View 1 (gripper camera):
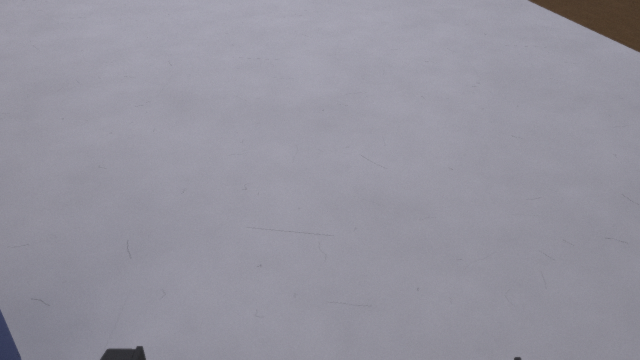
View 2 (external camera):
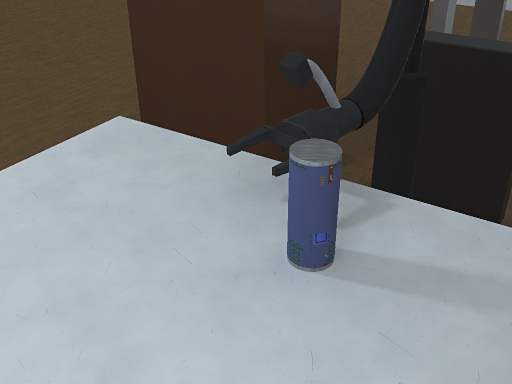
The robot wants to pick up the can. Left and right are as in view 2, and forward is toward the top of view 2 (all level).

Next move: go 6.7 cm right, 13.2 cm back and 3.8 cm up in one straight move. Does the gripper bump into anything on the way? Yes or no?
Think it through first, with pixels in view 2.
Path of the gripper's tip: (250, 161) to (315, 188)
Height above the table: 6.4 cm to 10.2 cm
After 6.5 cm, a finger hits the can at (304, 179).
Answer: Yes
